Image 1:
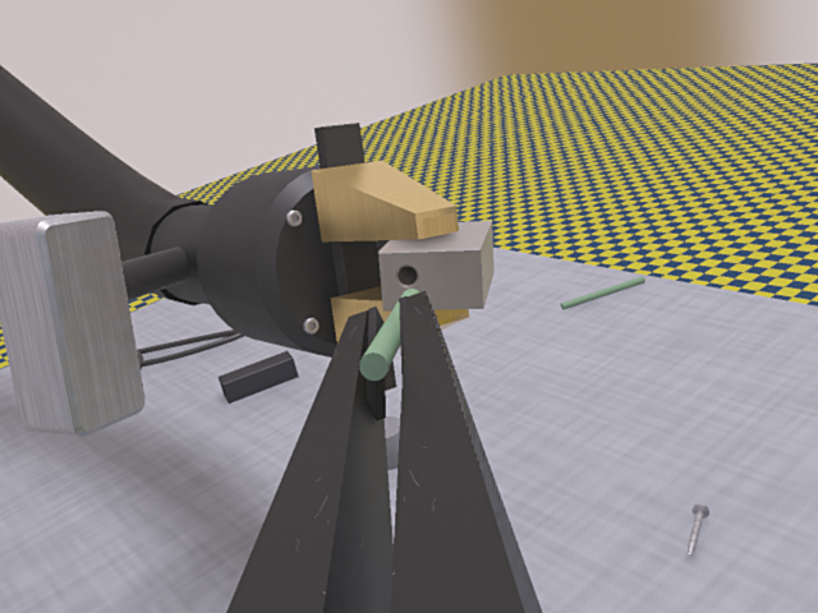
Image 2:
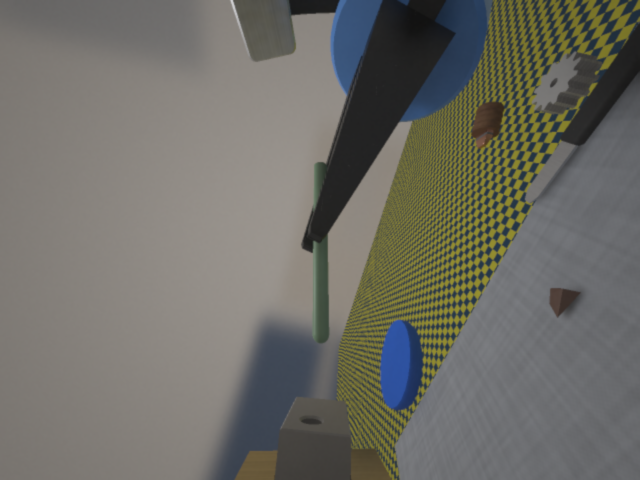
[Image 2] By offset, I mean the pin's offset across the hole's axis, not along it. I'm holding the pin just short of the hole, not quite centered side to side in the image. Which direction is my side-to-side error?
Rightward.
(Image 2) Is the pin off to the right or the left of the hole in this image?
The right
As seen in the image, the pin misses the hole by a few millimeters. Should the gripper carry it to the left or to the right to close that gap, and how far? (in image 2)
To the left, 1.2 mm
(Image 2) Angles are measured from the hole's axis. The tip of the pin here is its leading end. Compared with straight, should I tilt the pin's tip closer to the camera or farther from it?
Farther from the camera.
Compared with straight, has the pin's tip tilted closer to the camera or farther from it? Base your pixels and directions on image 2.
Closer to the camera.
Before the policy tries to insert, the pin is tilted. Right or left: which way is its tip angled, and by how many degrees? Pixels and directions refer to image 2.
Right, 4 degrees
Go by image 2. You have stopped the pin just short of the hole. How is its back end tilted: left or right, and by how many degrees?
Left, 4°
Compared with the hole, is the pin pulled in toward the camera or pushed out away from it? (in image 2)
Pushed out
